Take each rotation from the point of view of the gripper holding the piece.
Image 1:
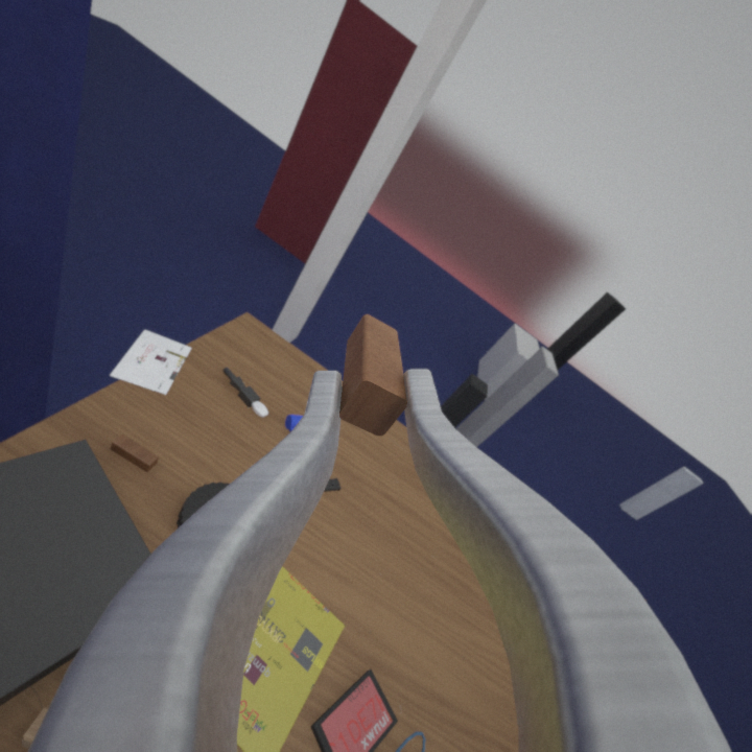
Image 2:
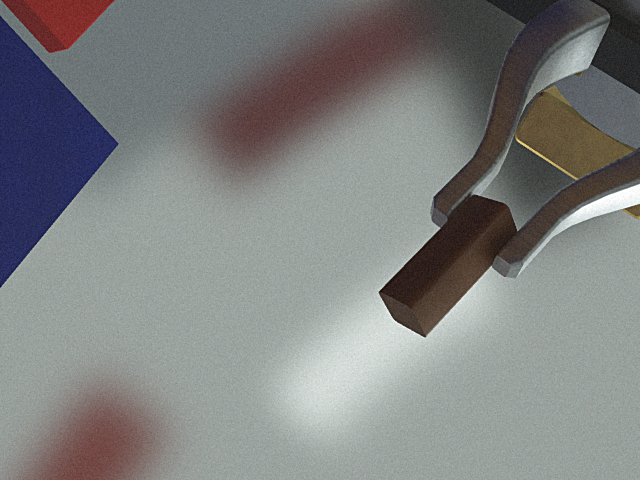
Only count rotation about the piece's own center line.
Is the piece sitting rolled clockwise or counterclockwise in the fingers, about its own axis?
clockwise
